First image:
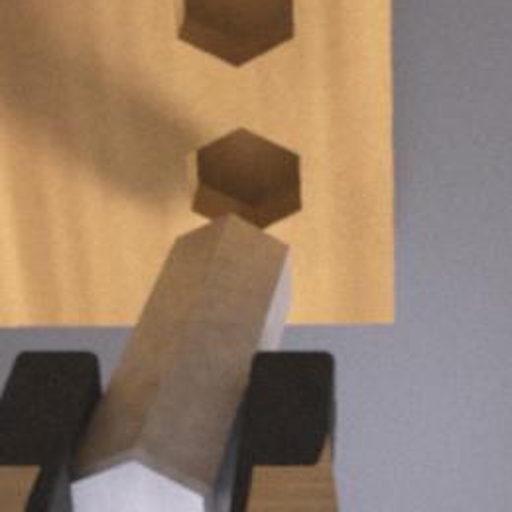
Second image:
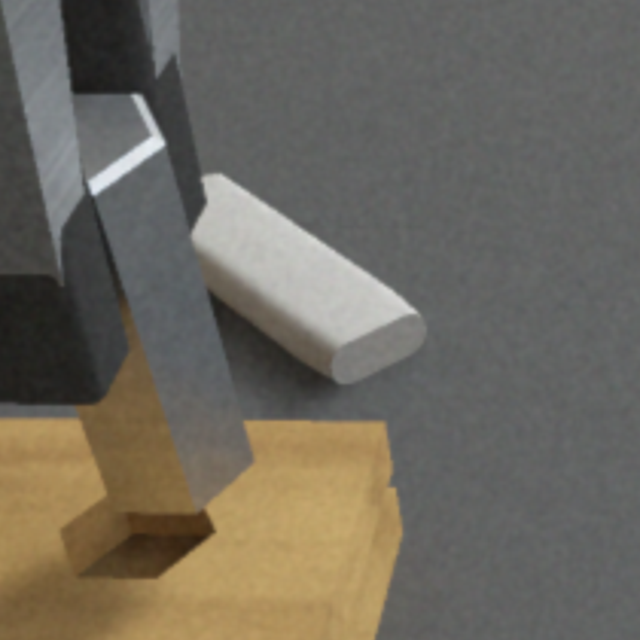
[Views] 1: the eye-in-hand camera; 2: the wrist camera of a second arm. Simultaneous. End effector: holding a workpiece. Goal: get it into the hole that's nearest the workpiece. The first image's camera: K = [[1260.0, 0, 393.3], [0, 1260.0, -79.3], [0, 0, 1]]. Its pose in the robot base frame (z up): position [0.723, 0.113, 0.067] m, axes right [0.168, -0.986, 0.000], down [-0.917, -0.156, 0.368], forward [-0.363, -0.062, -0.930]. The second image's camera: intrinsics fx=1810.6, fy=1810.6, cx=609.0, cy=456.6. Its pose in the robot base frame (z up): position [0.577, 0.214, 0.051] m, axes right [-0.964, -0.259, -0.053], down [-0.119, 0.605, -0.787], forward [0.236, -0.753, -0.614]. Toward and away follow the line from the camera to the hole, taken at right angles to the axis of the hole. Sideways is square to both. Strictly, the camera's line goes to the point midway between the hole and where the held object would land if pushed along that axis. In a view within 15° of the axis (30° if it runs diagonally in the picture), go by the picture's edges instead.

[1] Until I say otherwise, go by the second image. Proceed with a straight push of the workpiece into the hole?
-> No. Swing the workpiece's back end 3° right and 6° to the far side, pivoting on its tip. Shift the workpiece 4 mm left and 2 mm to the far side. Then slide it straight in.
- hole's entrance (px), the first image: [244, 183]
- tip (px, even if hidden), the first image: [235, 265]
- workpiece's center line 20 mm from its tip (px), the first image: [180, 412]
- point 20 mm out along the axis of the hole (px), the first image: [219, 310]
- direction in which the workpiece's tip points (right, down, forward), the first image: [0.12, -0.37, 0.92]
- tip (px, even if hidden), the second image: [176, 466]
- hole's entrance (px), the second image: [137, 531]
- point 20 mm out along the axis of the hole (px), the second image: [80, 328]
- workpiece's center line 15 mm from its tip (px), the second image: [129, 322]
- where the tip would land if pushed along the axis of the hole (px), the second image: [193, 534]
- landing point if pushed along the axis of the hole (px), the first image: [243, 222]
